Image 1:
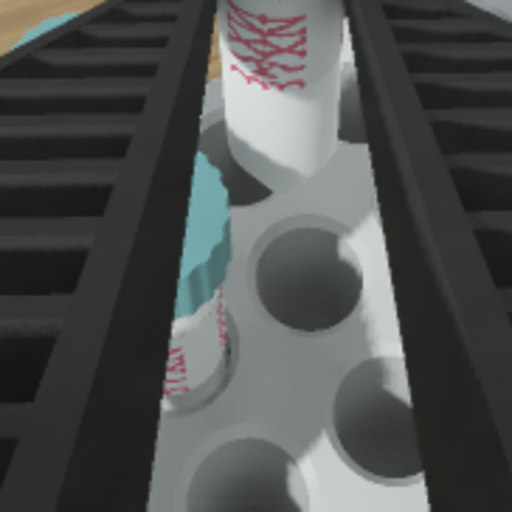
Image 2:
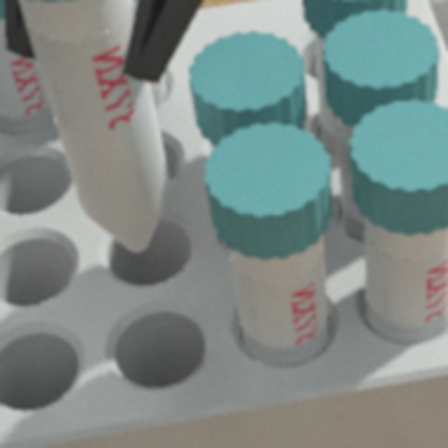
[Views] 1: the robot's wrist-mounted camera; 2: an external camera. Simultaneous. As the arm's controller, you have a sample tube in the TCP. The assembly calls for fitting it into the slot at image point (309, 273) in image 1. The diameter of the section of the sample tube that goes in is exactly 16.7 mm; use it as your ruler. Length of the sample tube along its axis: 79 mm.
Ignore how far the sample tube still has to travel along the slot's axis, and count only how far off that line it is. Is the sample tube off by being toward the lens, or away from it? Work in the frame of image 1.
Away from the lens, 8.8 mm.
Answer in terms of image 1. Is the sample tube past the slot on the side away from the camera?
Yes
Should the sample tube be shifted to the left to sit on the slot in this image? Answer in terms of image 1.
No
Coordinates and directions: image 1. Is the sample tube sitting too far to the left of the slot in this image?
Yes
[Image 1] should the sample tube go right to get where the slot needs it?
yes
